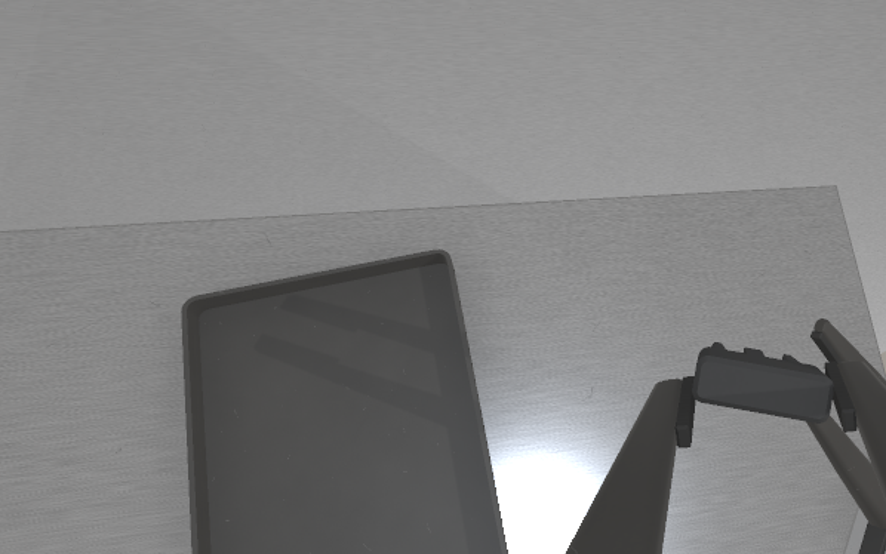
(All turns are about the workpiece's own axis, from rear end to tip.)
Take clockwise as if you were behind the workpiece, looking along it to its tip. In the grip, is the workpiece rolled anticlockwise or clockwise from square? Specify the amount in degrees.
Clockwise, 16°
